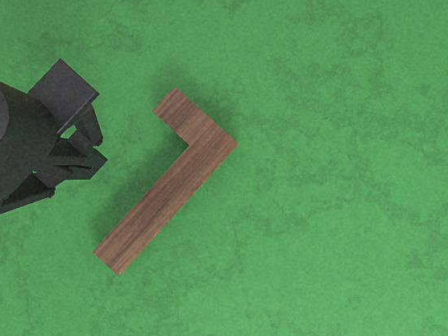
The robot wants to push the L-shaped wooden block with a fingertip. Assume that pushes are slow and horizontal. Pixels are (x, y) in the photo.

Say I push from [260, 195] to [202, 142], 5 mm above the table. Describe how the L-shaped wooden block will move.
It slides, and turns counterclockwise by about 20° (seen from above).
